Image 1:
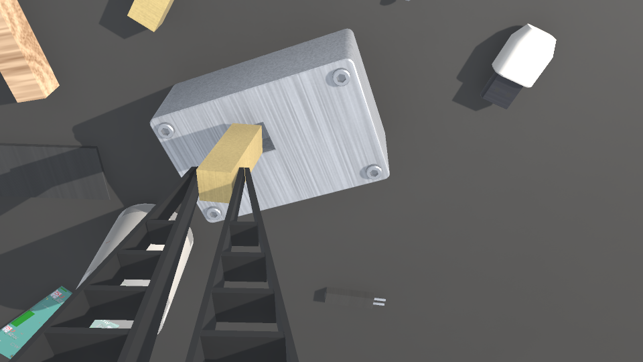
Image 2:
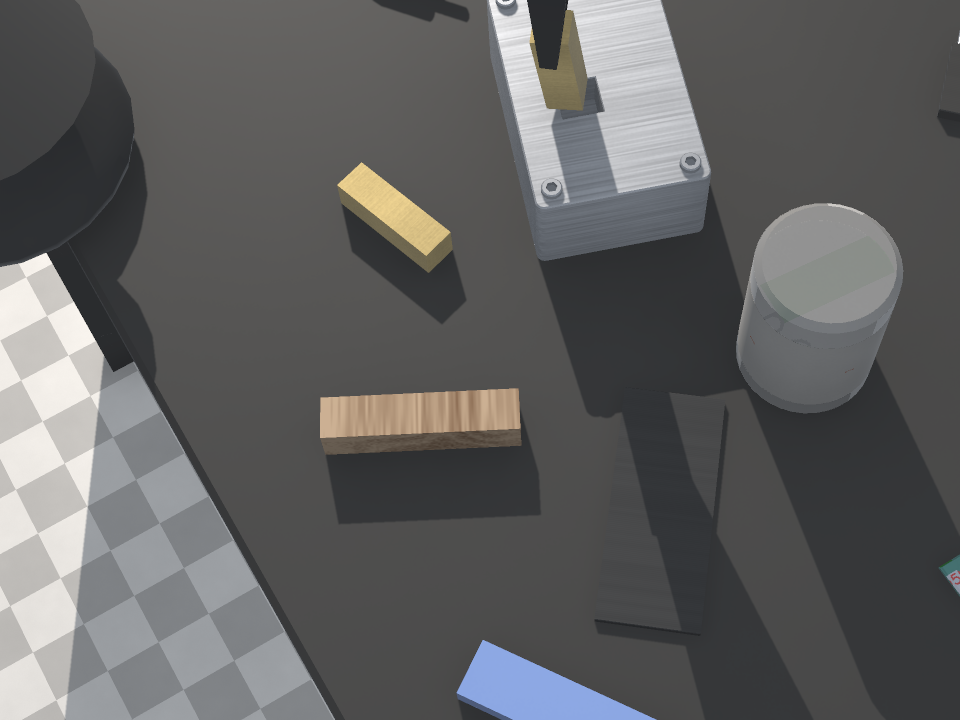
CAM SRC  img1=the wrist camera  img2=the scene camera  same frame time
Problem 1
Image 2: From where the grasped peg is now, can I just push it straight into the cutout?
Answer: Not yet. Tilt the grasped peg's tail end 7 degrees right and 5 degrees away from the camera, pivoting on its tip. Roll it 20 degrees counterclockwise, as seen from its tail end. Shift the grasped peg 3.6 mm right and 1.1 mm away from the camera. Then guide it straight in.

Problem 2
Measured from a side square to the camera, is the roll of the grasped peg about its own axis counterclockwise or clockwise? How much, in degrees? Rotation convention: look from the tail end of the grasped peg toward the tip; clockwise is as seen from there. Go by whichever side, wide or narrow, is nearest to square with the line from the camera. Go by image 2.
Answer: 19 degrees clockwise

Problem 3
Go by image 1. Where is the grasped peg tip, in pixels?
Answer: (247, 137)

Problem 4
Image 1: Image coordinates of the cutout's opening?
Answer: (254, 140)

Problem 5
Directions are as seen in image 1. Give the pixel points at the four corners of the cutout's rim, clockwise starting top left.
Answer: (232, 131), (262, 122), (275, 149), (245, 158)

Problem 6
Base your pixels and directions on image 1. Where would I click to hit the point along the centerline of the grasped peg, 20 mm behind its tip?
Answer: (231, 161)

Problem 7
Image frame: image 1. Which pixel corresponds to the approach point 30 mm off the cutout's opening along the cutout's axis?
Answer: (240, 186)

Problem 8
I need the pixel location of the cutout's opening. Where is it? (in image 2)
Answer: (579, 97)

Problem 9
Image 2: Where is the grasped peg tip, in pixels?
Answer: (567, 93)

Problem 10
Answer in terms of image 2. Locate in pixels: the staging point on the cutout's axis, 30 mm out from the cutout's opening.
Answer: (580, 37)

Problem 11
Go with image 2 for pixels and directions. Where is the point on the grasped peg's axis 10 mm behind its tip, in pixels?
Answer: (563, 76)

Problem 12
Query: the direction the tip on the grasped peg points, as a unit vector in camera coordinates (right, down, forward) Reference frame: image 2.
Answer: [0.16, 0.35, 0.92]

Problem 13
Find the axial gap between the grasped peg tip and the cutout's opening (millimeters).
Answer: 3.8

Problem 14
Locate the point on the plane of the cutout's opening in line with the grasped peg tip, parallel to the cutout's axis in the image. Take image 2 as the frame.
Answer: (567, 100)

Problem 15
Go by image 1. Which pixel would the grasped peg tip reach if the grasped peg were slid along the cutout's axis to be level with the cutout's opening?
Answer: (249, 132)

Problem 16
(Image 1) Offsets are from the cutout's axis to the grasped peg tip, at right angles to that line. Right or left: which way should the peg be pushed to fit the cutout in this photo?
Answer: It should be pushed to the right.

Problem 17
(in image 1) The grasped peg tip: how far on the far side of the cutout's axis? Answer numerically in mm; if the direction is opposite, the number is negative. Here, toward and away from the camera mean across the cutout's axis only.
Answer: -2.8

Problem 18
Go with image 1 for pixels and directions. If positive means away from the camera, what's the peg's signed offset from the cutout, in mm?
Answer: -2.8 mm
